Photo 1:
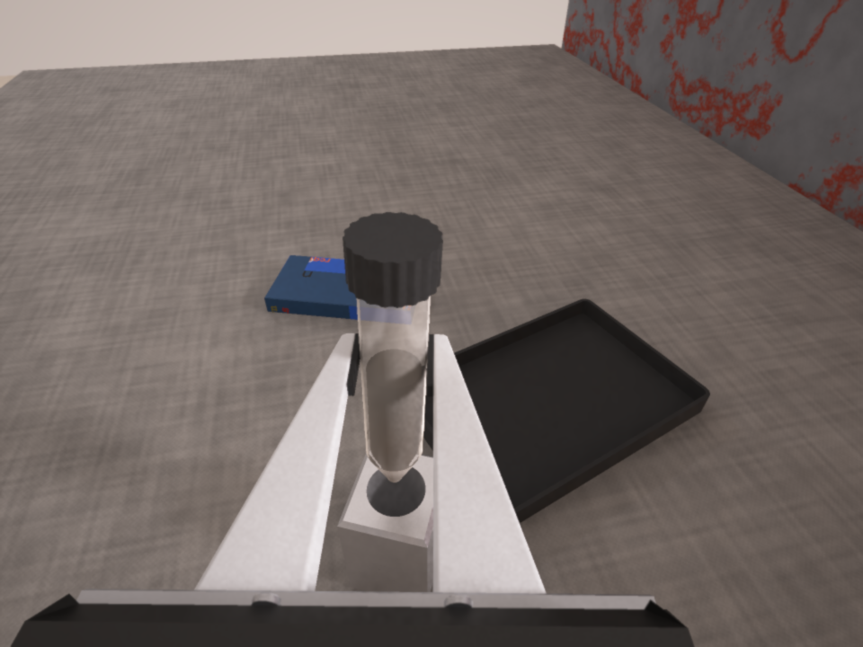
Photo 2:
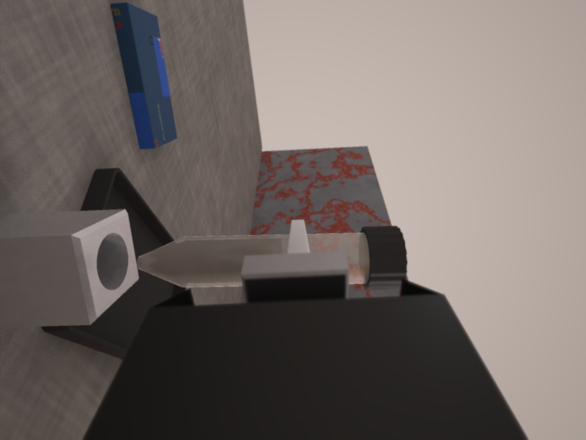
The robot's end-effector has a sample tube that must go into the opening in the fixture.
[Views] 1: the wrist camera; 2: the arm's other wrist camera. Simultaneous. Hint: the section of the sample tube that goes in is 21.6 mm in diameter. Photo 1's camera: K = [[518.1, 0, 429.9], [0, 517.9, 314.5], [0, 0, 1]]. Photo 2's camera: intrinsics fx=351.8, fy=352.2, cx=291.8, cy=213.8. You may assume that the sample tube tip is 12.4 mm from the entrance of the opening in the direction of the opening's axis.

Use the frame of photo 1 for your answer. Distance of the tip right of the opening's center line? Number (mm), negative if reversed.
-0.3

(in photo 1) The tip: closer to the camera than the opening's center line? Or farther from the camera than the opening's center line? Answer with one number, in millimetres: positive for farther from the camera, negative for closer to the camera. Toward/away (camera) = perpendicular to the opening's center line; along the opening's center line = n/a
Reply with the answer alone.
-2.0

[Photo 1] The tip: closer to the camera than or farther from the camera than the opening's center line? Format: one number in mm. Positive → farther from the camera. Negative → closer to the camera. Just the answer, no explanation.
-2.0

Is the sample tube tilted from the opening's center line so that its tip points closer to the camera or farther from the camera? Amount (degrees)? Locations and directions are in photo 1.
closer, 1.1 deg
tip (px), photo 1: [394, 476]
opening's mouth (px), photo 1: [396, 489]
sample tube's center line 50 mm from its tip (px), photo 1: [394, 391]
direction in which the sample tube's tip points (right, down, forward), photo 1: [-0.04, 0.78, 0.63]
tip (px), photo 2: [139, 262]
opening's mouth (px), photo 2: [113, 261]
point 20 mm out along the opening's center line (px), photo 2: [158, 259]
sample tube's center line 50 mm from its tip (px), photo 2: [254, 260]
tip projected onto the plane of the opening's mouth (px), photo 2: [111, 263]
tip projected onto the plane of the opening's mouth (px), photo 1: [395, 493]
